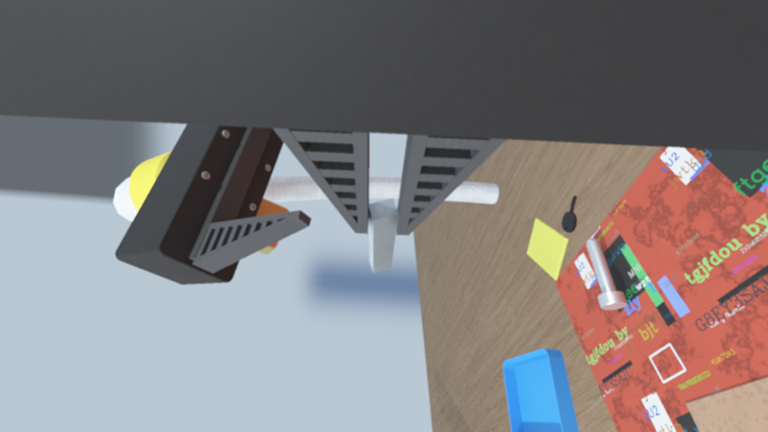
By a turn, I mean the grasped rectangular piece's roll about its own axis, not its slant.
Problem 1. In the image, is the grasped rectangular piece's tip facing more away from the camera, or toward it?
Away
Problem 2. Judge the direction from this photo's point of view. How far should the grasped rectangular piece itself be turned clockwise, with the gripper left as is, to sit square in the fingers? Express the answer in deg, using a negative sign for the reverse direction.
18
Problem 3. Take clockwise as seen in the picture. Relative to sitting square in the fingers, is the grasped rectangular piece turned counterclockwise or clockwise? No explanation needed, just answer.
Counterclockwise
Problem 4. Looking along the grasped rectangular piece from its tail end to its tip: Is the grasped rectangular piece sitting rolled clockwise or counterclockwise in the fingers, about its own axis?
Counterclockwise
